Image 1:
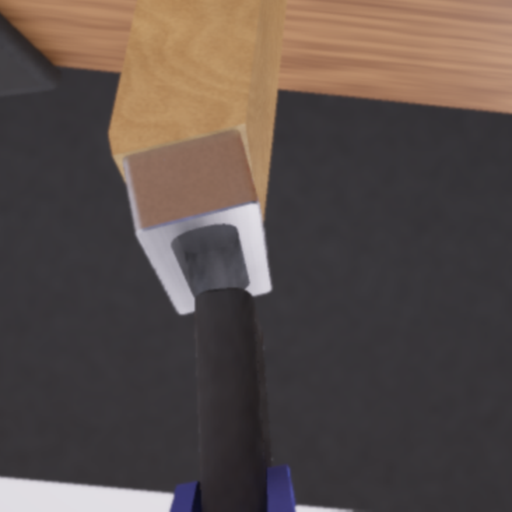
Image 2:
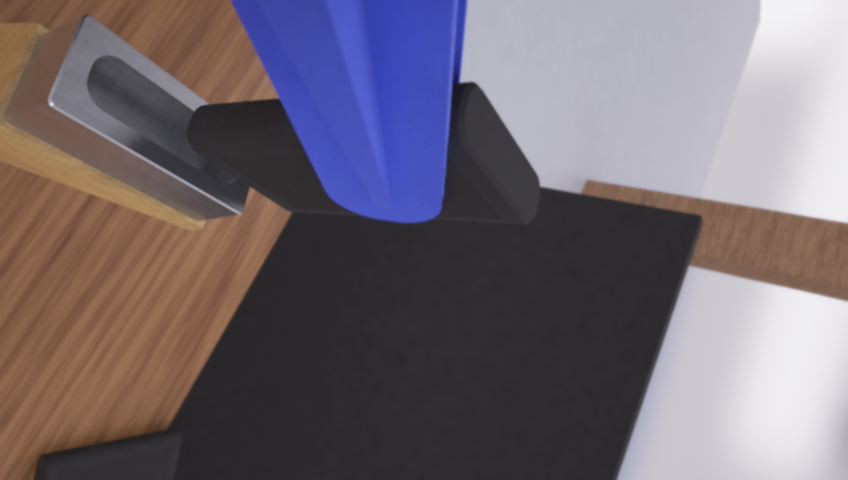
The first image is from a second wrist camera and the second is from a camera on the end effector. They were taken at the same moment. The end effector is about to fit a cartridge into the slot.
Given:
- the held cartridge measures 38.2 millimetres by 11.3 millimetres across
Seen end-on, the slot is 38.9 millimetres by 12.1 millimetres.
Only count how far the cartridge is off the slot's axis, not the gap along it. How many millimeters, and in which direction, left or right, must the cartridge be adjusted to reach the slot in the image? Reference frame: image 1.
1.0 mm, left

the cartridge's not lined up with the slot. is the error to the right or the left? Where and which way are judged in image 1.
to the right

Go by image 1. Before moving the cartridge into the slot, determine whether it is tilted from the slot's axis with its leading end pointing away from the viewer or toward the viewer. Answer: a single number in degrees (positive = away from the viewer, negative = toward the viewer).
-1

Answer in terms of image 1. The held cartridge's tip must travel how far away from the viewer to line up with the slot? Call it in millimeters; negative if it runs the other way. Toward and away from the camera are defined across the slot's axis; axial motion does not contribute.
-18.6

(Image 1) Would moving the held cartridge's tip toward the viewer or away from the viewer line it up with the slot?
Toward

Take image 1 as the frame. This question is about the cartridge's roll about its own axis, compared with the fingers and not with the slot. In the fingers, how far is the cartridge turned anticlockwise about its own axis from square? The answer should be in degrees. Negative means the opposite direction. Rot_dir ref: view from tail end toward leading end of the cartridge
0

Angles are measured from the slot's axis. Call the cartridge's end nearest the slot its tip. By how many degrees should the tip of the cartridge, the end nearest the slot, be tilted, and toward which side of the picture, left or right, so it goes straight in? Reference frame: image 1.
10° to the left

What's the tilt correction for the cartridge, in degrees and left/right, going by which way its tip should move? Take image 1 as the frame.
10° left

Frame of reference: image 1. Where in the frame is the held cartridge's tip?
[230, 314]

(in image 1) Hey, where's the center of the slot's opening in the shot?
[213, 266]

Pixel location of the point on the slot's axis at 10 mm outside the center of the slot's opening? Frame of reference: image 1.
[225, 315]

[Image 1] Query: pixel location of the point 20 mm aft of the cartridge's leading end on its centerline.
[236, 413]

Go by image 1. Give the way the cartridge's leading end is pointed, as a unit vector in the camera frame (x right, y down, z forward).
[-0.09, -0.89, 0.44]

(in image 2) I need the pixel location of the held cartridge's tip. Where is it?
[251, 162]

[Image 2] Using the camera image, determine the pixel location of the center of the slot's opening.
[174, 126]

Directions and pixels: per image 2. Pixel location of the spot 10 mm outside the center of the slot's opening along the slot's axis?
[207, 116]

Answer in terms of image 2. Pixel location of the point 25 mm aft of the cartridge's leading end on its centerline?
[333, 162]

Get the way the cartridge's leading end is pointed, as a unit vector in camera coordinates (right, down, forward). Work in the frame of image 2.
[-0.86, -0.06, 0.51]

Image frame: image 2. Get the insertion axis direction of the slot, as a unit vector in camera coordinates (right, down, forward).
[-0.88, 0.11, 0.46]

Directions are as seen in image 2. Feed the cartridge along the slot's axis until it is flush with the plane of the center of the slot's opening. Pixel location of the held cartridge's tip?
[238, 165]

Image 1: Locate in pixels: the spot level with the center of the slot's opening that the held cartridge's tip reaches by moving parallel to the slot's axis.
[226, 295]
